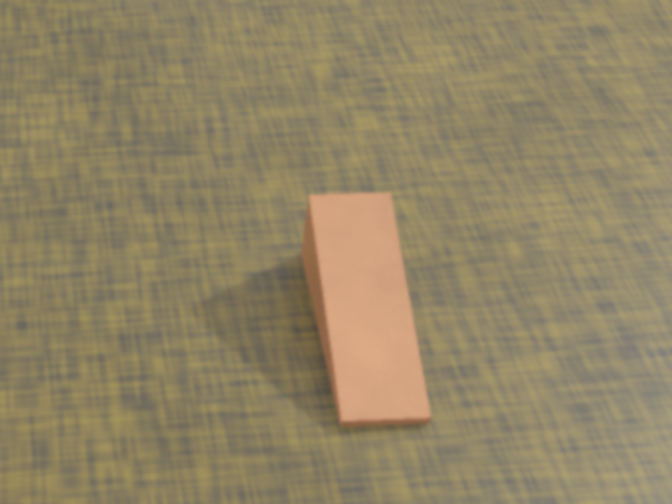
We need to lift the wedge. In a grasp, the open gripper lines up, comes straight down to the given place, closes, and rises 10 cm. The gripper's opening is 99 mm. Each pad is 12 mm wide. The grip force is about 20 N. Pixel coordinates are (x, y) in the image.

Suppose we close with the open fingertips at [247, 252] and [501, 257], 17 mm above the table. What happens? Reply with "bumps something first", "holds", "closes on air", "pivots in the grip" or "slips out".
holds
